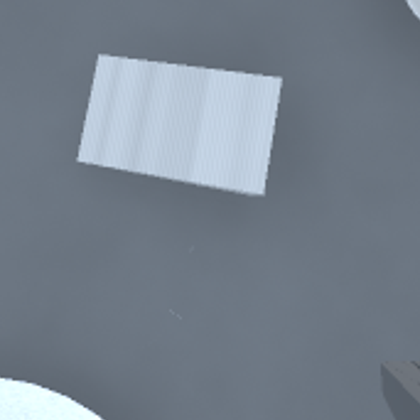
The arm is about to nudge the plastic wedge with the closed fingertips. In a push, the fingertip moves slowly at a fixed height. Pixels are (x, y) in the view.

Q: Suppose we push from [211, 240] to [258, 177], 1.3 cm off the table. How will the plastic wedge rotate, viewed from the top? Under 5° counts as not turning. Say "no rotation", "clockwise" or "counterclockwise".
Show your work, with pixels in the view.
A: In the view, it goes mostly up.
The center of mass is at [199, 126].
The push's line passes right of the center of mass.
Pushing up, right of the center of mass, turns it counterclockwise.
Answer: counterclockwise
